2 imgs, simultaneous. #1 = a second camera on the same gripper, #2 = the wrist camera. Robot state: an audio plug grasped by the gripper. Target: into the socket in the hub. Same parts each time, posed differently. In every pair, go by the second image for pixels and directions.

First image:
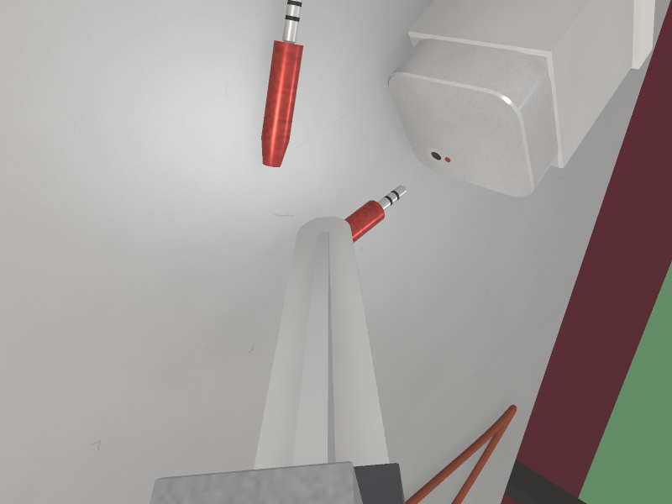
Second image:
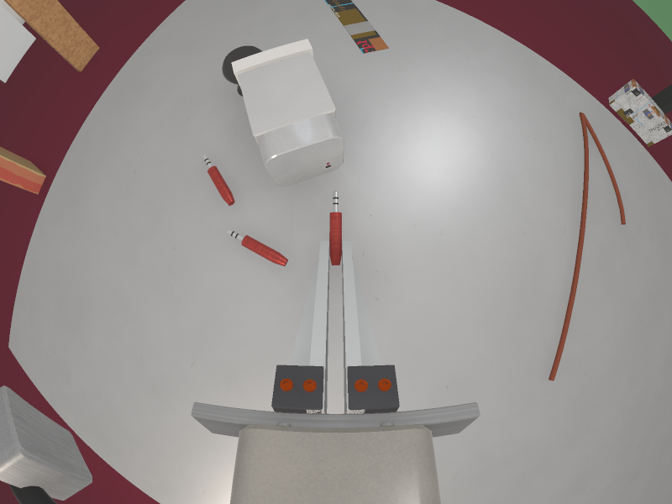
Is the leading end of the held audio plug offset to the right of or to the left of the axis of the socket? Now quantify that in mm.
1.1 mm left

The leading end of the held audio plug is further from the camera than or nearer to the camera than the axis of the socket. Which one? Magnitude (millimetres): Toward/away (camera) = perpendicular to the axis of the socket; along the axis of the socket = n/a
1.8 mm further

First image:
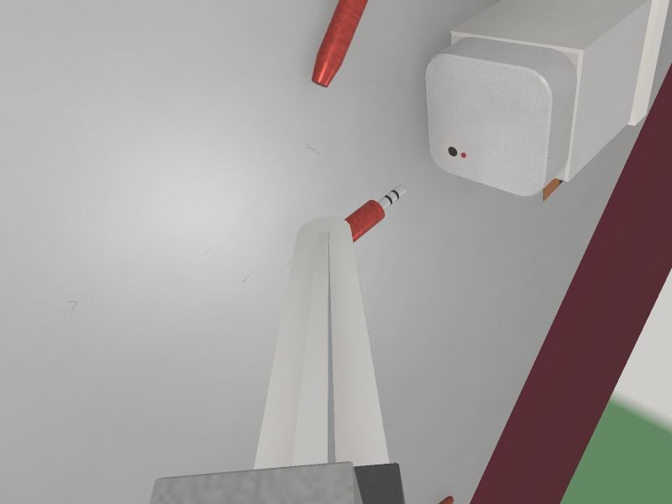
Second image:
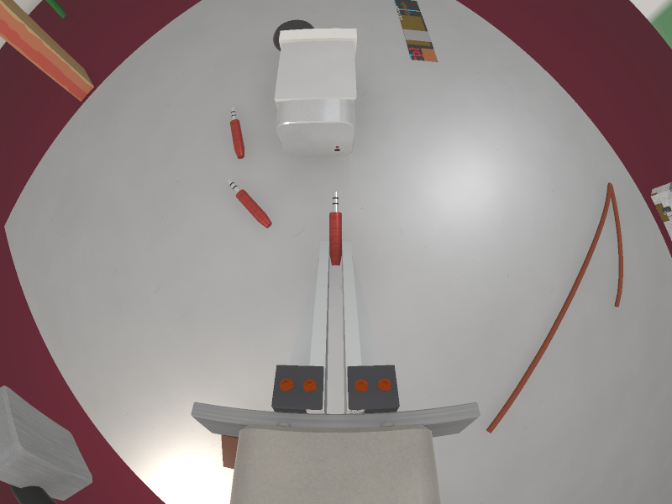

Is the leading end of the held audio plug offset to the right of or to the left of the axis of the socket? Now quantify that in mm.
1.2 mm left

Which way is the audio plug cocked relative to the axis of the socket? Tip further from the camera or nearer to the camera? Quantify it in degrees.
0 degrees

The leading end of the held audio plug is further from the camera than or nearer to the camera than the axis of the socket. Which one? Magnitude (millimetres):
0.5 mm nearer

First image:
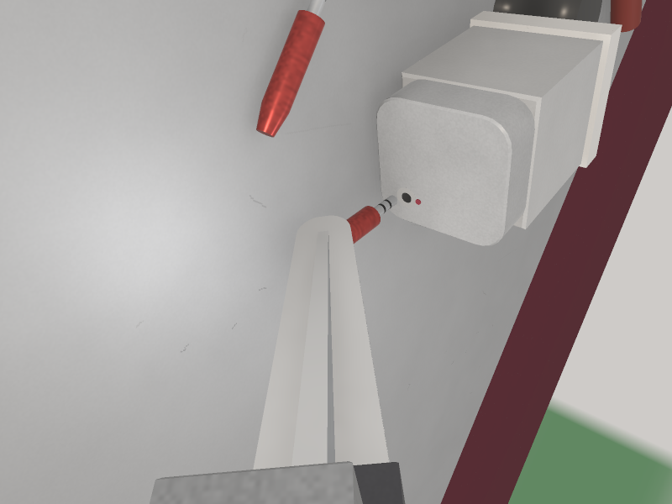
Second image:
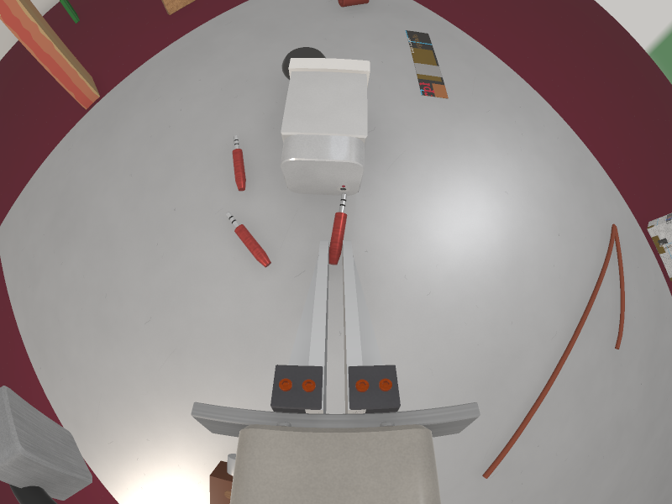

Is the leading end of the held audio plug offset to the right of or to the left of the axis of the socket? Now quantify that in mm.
0.9 mm right

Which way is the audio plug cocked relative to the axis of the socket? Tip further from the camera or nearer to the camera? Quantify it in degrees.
2 degrees further

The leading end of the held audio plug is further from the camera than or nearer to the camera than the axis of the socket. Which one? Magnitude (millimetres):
4.1 mm further

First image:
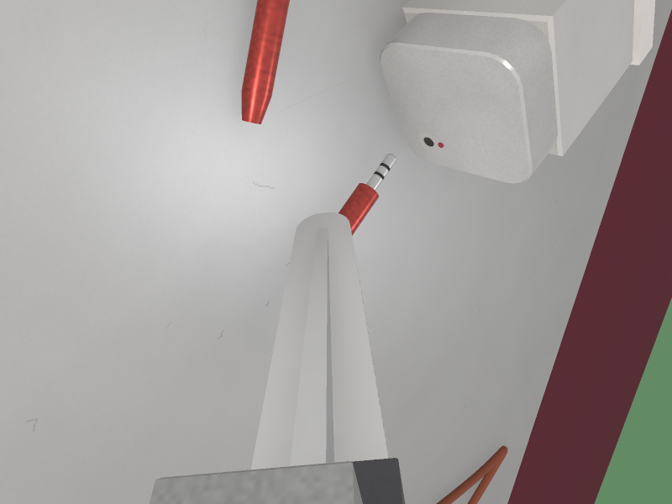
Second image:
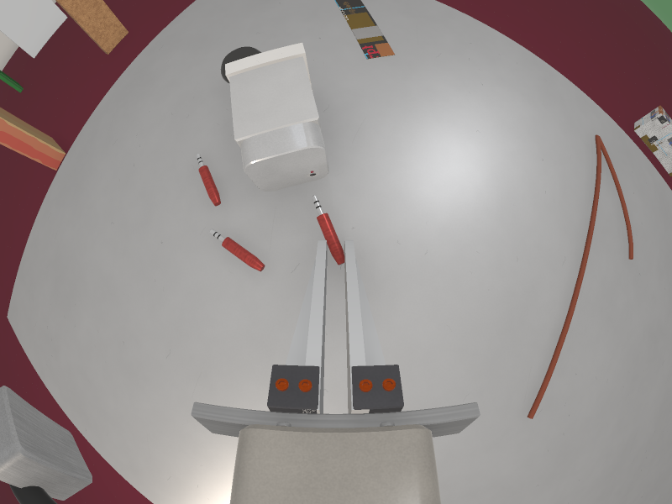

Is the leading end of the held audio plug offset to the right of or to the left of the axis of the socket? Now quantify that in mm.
2.4 mm left

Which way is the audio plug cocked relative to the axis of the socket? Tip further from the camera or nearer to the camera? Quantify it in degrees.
0 degrees

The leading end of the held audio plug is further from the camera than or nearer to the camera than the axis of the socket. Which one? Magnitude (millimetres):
5.4 mm further
